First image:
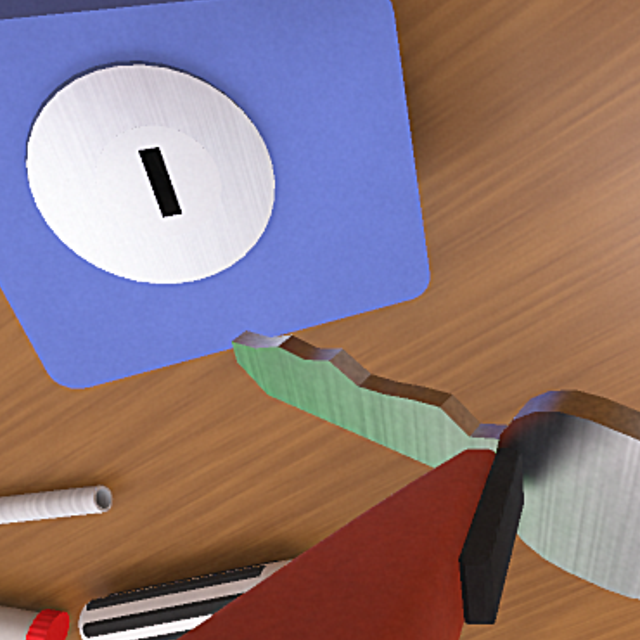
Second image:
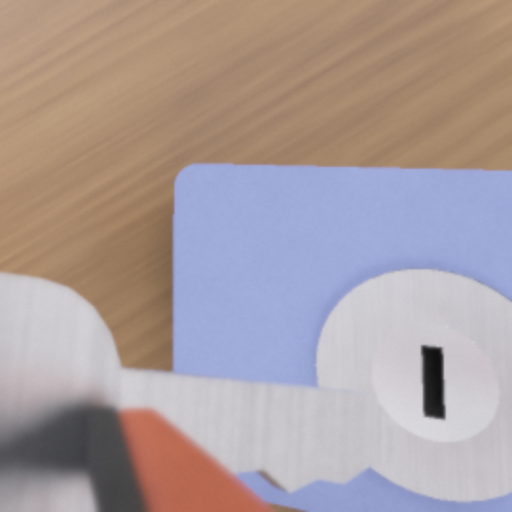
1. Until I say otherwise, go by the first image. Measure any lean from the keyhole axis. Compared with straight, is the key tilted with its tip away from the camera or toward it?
It's tilted with its tip toward the camera.

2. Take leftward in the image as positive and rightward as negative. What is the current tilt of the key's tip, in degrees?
33°

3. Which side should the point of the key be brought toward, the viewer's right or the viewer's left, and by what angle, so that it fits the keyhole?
The viewer's right, 33°

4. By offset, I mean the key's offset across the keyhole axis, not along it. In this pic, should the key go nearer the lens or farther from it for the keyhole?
Nearer
